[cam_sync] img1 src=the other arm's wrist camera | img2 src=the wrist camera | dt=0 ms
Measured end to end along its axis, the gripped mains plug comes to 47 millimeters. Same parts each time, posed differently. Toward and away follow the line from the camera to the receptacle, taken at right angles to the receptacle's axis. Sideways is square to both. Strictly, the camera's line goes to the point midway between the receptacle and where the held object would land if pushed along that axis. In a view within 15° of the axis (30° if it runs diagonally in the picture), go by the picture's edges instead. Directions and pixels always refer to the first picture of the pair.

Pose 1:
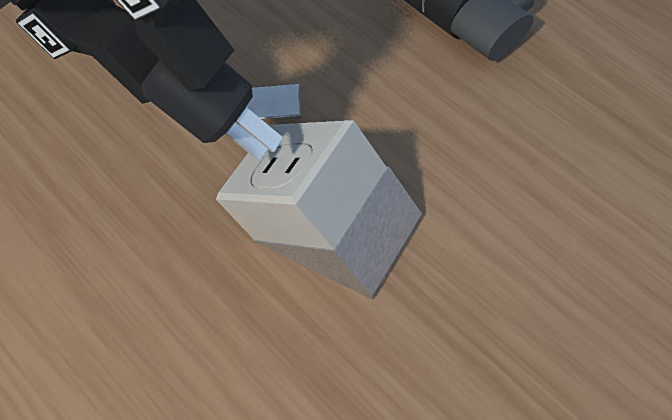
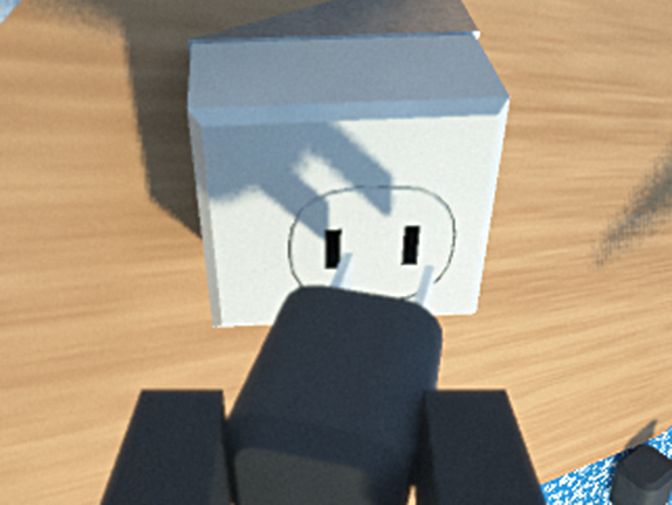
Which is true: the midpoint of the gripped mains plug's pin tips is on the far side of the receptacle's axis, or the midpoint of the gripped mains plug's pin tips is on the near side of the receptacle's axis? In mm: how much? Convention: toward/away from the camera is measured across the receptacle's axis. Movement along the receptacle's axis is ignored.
near side, 1 mm

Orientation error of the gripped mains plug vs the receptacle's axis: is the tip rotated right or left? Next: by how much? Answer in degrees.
right, 11°

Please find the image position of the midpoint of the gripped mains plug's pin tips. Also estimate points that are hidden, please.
x=271, y=150

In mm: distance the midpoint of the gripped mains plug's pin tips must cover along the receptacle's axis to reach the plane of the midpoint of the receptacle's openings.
8 mm

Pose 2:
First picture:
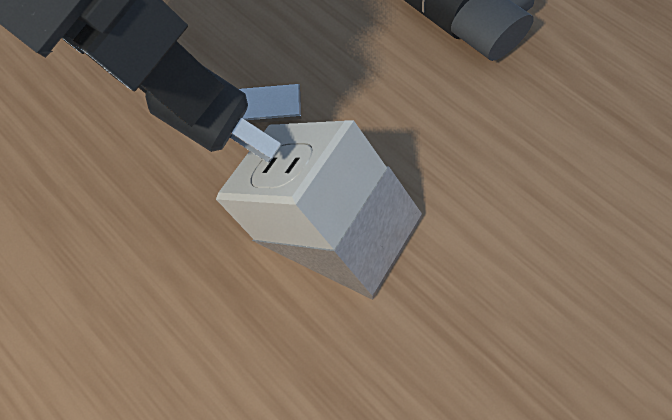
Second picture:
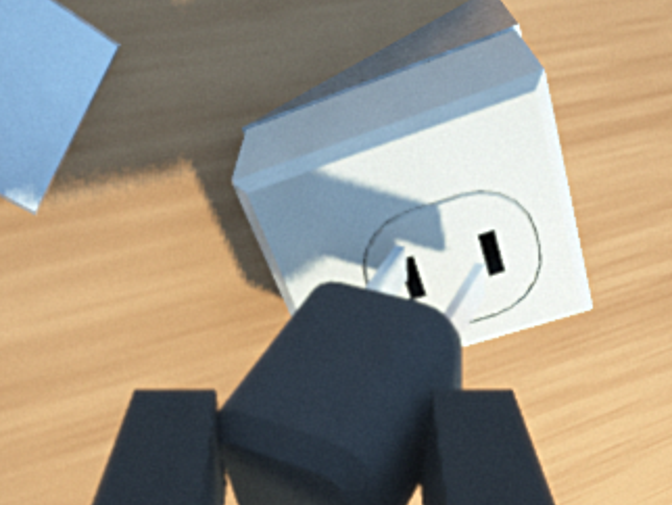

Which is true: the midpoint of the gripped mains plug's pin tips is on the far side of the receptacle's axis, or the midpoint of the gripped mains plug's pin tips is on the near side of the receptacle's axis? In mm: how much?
far side, 2 mm

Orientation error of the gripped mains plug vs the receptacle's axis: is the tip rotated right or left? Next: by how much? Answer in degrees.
right, 18°

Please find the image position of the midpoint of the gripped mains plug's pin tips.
x=274, y=153

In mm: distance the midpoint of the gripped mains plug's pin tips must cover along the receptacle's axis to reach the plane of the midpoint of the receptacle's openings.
4 mm
